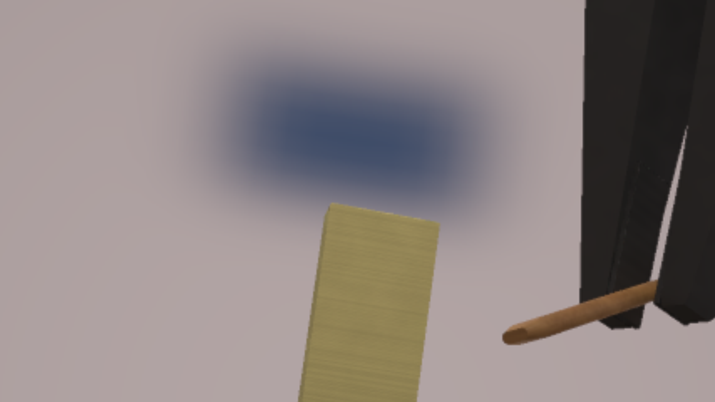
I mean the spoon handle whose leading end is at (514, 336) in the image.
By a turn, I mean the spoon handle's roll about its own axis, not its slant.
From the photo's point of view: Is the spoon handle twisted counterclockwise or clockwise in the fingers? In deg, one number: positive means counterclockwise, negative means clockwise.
8
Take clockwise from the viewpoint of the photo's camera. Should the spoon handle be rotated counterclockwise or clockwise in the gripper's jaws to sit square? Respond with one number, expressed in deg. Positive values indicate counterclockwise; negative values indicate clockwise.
-8
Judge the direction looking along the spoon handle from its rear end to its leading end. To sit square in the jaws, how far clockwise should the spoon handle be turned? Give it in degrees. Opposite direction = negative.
-8
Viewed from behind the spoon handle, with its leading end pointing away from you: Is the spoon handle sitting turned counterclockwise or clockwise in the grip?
clockwise
